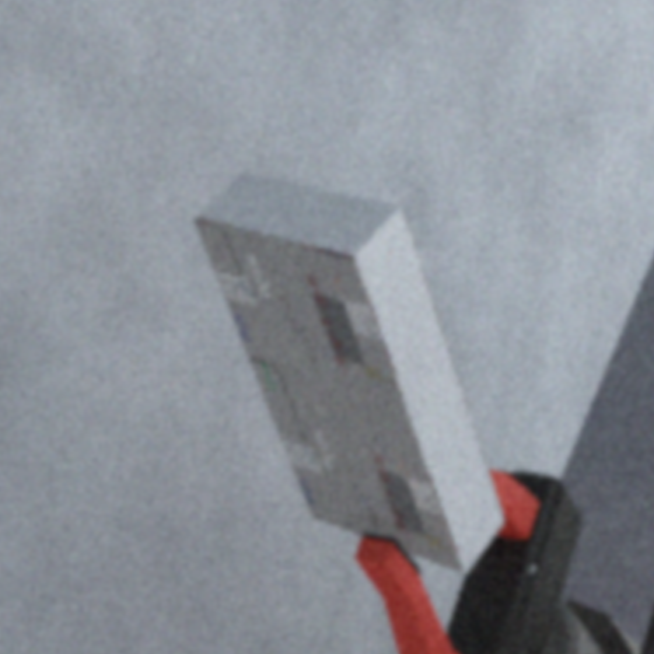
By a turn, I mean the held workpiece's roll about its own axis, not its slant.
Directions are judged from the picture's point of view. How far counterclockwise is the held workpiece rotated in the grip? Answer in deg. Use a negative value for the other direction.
-9
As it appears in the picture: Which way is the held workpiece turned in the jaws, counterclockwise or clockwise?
Clockwise
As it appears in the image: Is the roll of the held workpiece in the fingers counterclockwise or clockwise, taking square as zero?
Clockwise
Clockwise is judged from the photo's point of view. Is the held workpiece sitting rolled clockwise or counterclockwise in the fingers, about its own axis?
Clockwise
